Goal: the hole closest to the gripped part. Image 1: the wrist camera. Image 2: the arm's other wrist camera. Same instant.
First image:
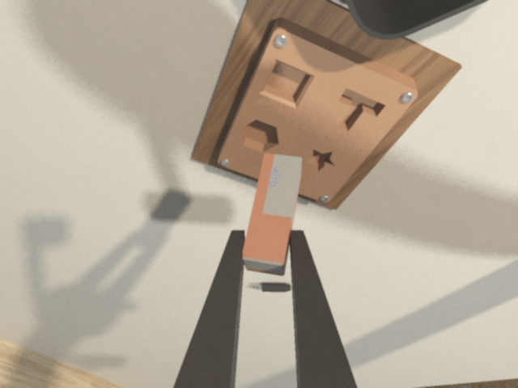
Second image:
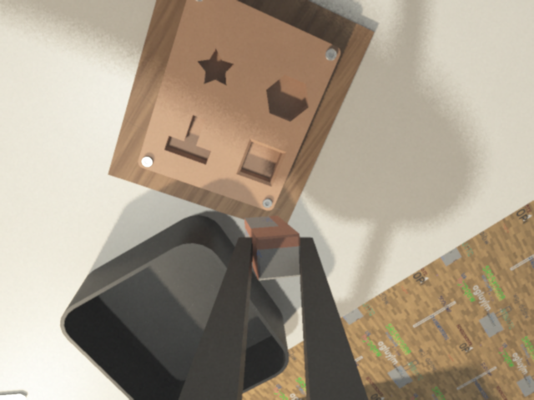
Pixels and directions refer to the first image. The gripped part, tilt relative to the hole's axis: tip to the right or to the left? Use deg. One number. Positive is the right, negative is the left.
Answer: 3.8

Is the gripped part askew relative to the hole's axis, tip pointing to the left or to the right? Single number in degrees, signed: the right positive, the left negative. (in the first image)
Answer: 3.8

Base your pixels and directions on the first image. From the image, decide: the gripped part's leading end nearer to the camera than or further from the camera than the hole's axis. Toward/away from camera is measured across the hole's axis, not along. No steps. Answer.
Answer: nearer

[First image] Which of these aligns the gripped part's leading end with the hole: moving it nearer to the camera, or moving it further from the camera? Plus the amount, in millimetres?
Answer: further, 11.1 mm

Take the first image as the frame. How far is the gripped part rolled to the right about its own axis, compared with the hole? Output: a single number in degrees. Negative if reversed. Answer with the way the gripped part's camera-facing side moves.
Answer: -23.2

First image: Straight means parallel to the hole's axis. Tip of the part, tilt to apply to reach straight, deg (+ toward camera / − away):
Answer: -15.7°

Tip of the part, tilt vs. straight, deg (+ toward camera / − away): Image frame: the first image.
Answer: 15.7°
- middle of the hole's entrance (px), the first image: (286, 85)
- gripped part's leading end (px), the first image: (283, 163)
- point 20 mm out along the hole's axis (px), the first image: (283, 104)
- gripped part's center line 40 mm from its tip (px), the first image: (267, 249)
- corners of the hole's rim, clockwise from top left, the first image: (276, 62), (310, 77), (294, 105), (262, 92)
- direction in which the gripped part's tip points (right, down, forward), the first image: [0.18, -0.88, 0.44]
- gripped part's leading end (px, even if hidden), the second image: (261, 233)
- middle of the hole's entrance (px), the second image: (261, 163)
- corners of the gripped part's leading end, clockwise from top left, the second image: (245, 219), (275, 217), (277, 246), (247, 249)
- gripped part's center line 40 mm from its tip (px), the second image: (275, 252)
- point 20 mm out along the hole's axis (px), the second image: (263, 172)
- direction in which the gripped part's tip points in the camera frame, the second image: [-0.18, -0.11, 0.98]
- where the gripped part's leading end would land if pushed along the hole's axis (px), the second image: (255, 179)
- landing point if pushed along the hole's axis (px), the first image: (294, 68)

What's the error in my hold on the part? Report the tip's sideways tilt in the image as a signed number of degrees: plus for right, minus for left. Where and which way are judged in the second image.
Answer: -6.8°

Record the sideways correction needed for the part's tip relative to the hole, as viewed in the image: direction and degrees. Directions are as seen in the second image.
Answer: Right, 6.8°
